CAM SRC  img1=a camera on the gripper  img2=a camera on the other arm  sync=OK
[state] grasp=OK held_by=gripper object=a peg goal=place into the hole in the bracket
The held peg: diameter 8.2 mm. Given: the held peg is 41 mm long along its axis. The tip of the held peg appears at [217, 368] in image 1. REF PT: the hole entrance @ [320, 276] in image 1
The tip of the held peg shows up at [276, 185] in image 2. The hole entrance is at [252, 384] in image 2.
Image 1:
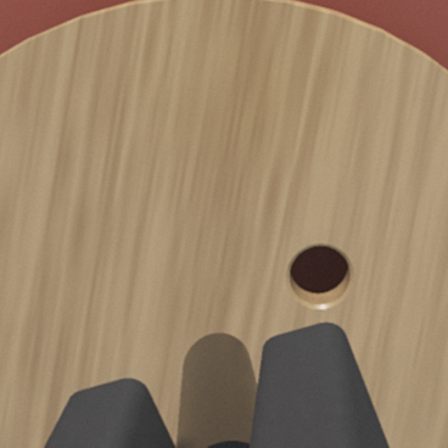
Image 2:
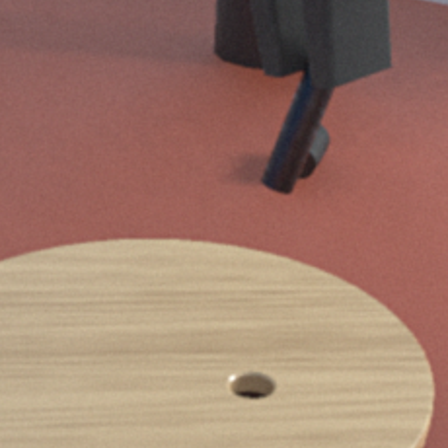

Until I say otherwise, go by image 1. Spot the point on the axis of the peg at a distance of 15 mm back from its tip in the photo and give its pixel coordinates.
[220, 402]
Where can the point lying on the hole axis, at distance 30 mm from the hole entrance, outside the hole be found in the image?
[329, 362]
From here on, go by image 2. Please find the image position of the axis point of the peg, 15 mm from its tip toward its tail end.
[299, 129]
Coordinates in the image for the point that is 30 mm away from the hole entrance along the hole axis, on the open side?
[260, 272]
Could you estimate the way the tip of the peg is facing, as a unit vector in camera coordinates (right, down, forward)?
[-0.37, 0.86, 0.35]
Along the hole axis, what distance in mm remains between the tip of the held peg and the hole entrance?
45 mm
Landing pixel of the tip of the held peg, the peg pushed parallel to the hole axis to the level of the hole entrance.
[263, 350]
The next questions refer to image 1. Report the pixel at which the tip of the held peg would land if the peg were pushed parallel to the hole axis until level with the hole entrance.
[237, 236]
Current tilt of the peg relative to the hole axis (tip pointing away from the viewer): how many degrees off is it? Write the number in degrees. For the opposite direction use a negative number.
15.4
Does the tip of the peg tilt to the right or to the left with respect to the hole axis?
left
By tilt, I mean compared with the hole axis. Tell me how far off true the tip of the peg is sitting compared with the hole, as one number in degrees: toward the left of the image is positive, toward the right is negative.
5.3°
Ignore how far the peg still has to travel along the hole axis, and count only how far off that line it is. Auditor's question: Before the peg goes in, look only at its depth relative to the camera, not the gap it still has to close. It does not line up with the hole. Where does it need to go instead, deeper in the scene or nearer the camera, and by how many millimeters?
Deeper in the scene, 7 mm
